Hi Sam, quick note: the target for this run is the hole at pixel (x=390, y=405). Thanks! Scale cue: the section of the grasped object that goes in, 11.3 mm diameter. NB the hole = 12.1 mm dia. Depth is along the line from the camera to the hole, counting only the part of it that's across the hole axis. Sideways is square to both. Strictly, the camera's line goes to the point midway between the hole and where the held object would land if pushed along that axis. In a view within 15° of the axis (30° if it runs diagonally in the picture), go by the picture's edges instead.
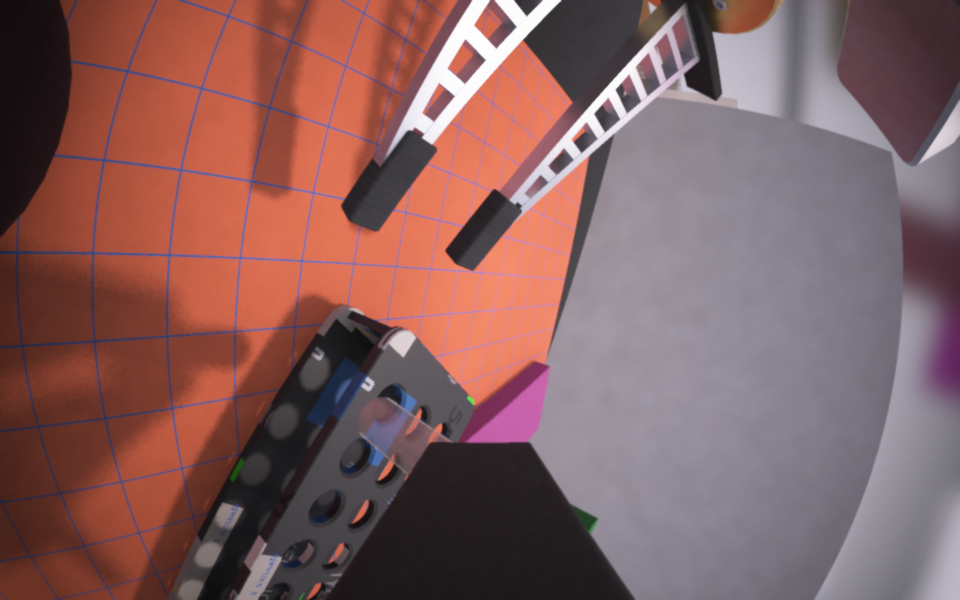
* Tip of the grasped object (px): [374, 416]
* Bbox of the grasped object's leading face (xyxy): [357, 397, 391, 434]
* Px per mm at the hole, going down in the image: 3.4
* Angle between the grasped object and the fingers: 51 degrees
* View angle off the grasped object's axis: 51 degrees
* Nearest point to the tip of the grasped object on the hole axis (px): [417, 420]
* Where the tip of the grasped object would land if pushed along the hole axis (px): [346, 398]
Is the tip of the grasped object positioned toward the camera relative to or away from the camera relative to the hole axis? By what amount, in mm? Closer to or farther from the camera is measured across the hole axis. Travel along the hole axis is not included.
Toward, 17 mm
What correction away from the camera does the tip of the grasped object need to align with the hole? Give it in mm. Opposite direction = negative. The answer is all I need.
+17
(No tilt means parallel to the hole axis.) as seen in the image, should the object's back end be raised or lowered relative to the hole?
it should be raised.
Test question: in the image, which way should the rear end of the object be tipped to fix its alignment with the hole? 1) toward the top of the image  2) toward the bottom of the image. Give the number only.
1
